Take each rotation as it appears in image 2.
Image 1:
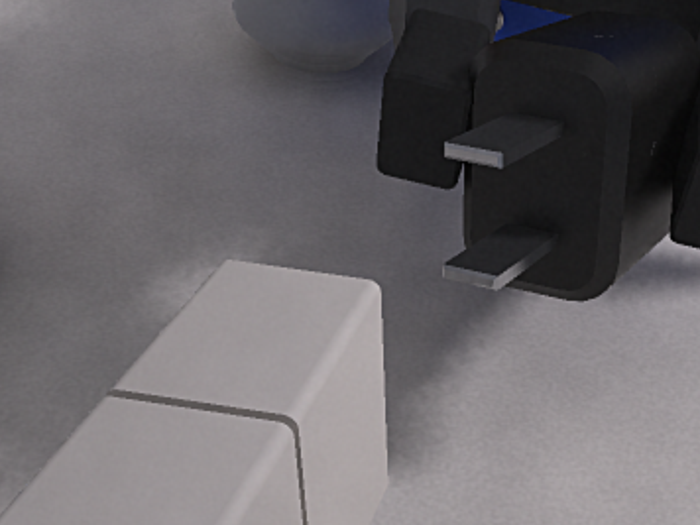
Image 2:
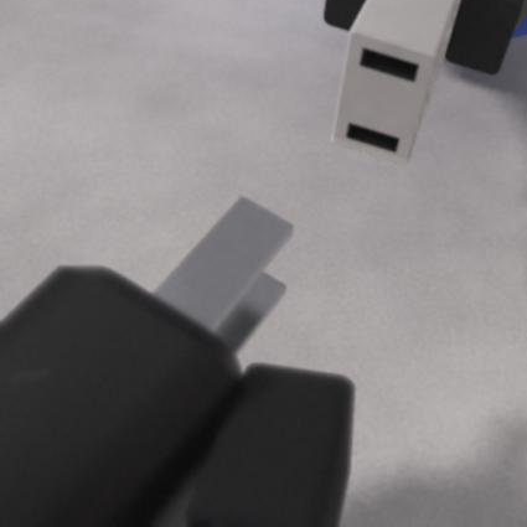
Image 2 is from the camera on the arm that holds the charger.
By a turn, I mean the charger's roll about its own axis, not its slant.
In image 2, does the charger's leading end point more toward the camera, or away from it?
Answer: away
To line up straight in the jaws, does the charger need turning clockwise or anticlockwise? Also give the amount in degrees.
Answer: anticlockwise, 10 deg
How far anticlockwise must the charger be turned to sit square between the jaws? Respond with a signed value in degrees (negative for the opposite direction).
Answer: 10
